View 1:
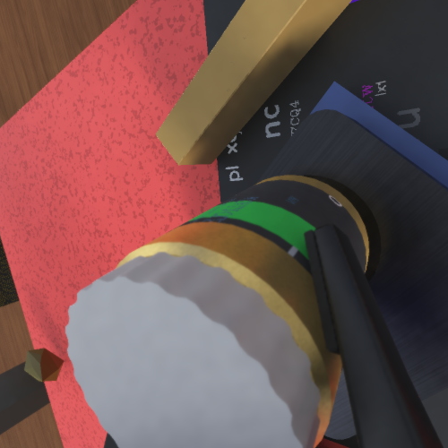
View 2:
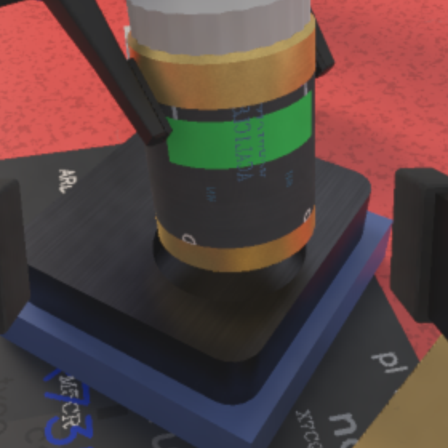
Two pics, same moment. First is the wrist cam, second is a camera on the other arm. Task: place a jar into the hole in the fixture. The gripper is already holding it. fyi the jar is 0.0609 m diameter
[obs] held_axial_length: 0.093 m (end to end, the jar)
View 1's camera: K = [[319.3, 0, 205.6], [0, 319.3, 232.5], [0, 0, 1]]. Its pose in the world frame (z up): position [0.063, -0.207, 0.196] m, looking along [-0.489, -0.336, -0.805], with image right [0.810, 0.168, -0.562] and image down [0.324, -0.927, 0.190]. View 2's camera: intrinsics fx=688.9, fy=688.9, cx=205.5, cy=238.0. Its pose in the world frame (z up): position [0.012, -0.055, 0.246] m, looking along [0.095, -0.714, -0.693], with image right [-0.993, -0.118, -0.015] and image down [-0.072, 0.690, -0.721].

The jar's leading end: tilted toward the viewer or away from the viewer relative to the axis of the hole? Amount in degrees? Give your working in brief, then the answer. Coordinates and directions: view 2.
If it were straight, the jar would be seen about 47° from end-on
It's seen about 55° from end-on
Its back end leans 55 - 47 = 8° away from the viewer, so its leading end points toward the viewer
Answer: Toward, 8°
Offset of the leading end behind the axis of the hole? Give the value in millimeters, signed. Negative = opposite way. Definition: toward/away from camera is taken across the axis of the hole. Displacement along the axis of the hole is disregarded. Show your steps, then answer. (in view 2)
View 2: leading end at (236, 225), hole at (229, 243)
View 1: leading end at (291, 243), hole at (305, 243)
Let g be the gap along the axis, d the offset away from view 2's camera, and s the offset to the right in view 2
s ≈ 2.7 mm
In view 2 it looks 6.9 mm out along the axis: 0.72 g + 0.7 d = 6.9
In view 1 it looks -3.1 mm across the axis (down is positive): 0.65 d - 0.76 s = -3.1
Solving: g = 11.2 mm, d = -1.6 mm
Answer: -1.6
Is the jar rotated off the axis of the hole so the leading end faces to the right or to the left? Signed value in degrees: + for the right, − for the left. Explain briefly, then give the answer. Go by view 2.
Leading end at (236, 225)
50 mm back along its center line: (227, 109)
If it were straight, that would be at (238, 118)
The difference has a component of 11.9 px to the left
At about 2.9 px/mm, that's 11.9 / 2.9 = 4.1 mm
Its back end leans asin(4.1 / 50) = 5° that way, so its leading end points to the right
Answer: 5
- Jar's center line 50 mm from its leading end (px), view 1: (246, 300)
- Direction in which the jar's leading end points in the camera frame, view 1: [0.50, -0.33, 0.80]
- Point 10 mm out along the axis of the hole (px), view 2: (229, 225)
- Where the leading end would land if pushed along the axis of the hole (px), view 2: (236, 246)
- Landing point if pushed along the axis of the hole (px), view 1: (300, 238)
